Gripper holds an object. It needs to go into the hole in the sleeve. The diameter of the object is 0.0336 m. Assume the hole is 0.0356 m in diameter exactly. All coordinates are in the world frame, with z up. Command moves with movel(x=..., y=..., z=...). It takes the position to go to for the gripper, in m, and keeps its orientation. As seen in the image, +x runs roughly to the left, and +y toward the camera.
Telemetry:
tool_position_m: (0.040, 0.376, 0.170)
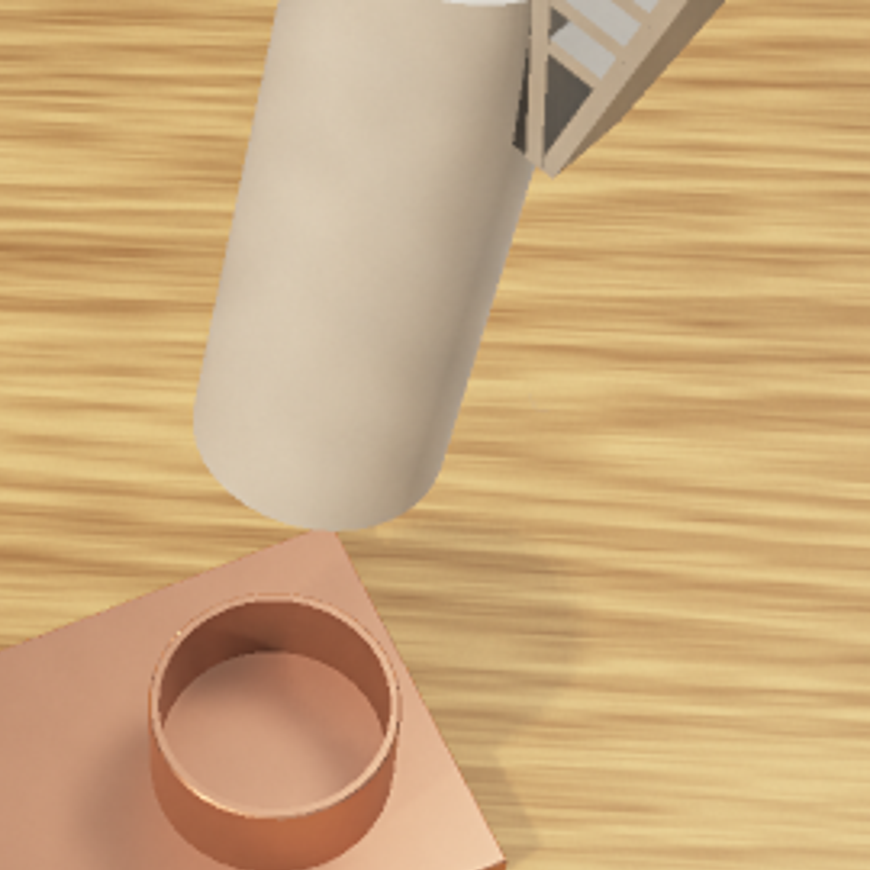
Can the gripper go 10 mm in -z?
movel(x=0.040, y=0.376, z=0.160)

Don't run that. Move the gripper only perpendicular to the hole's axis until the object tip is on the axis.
movel(x=0.044, y=0.378, z=0.170)
